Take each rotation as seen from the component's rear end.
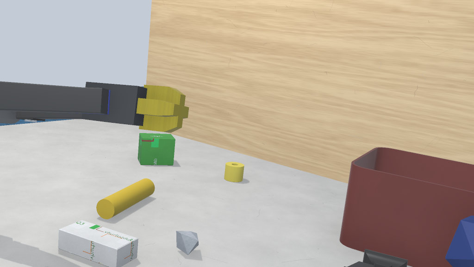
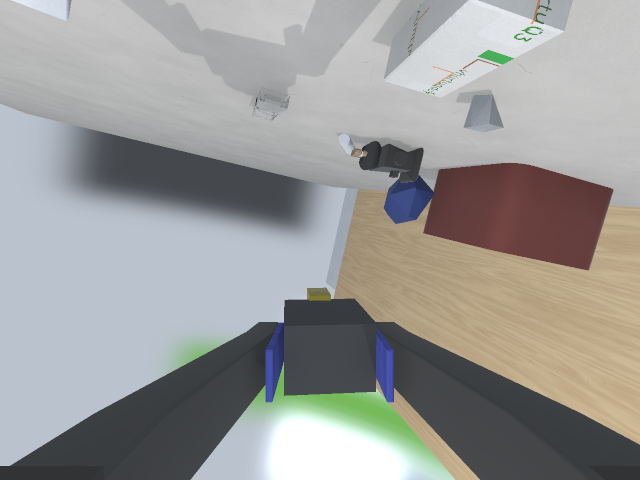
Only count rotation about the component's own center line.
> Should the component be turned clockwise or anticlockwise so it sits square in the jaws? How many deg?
0 deg
